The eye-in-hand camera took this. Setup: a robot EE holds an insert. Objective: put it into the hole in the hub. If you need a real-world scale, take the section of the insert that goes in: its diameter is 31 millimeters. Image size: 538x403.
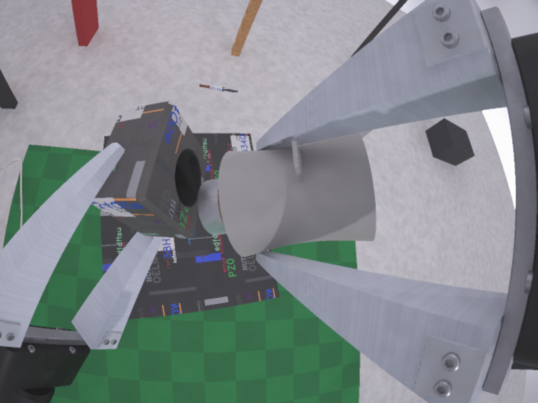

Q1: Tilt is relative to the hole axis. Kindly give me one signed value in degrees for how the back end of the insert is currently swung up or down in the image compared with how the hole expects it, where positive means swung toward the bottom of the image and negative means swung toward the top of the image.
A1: -8°
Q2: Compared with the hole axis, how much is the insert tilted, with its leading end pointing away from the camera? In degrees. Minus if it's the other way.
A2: 2
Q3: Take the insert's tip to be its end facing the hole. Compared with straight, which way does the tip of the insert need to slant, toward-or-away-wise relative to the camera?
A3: Toward the camera
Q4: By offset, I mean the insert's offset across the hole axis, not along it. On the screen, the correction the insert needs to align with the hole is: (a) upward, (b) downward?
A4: (a) upward
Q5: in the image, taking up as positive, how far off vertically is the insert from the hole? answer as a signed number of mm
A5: -17.1 mm
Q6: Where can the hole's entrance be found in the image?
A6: x=189, y=177
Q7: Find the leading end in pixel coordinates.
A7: x=209, y=208
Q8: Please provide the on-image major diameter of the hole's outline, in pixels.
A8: 56 px
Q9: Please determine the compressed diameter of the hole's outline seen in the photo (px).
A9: 25 px
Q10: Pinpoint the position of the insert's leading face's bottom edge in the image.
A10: x=213, y=233
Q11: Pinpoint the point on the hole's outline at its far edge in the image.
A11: x=200, y=179
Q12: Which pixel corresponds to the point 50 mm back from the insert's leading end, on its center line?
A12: x=297, y=194
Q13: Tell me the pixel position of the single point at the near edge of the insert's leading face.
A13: x=197, y=209
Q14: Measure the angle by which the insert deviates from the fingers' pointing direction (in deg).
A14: 46°
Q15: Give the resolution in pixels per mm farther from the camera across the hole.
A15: 0.8
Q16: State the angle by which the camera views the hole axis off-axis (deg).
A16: 63°
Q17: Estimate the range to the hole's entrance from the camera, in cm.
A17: 15.6 cm
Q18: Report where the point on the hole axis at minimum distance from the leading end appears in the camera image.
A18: x=206, y=177
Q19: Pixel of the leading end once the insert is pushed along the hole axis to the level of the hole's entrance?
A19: x=192, y=207
